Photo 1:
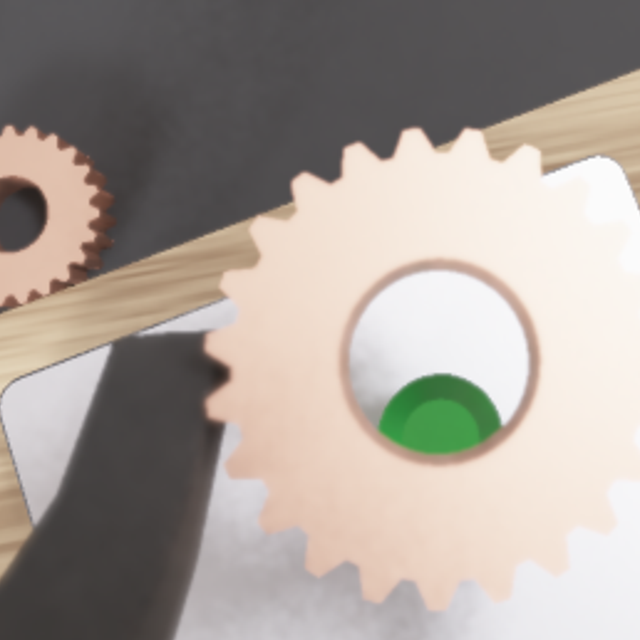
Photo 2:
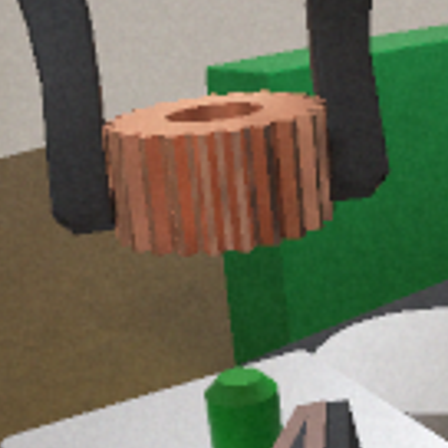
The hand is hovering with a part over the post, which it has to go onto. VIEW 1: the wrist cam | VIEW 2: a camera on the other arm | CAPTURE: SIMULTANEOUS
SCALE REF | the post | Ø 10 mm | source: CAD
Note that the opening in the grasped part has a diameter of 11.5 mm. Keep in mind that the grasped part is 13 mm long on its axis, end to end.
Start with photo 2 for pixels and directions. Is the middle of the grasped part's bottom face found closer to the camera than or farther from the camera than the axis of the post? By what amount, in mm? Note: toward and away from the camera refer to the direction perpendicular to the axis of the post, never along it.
6 mm closer
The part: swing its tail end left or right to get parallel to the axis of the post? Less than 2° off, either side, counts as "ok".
ok
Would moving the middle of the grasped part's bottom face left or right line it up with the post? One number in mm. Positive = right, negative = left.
0
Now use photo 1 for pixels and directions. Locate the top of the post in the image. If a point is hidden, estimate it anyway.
[440, 439]
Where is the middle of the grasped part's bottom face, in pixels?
[438, 362]
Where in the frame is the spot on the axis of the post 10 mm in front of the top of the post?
[440, 444]
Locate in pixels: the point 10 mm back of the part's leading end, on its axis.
[439, 360]
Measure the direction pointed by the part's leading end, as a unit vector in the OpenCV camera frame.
[-0.03, 0.26, 0.97]
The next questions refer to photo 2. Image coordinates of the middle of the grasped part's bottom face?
[225, 221]
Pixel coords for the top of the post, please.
[239, 376]
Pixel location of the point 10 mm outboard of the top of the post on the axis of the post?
[231, 305]
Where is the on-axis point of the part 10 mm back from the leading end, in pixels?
[216, 140]
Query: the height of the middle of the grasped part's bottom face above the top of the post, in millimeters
23
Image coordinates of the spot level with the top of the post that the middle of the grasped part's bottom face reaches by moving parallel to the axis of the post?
[244, 393]
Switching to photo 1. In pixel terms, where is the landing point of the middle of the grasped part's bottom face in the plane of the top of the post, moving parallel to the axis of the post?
[438, 365]
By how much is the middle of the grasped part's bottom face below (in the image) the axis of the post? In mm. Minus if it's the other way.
-6
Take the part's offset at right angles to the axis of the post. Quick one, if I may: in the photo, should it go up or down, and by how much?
Down, 6 mm
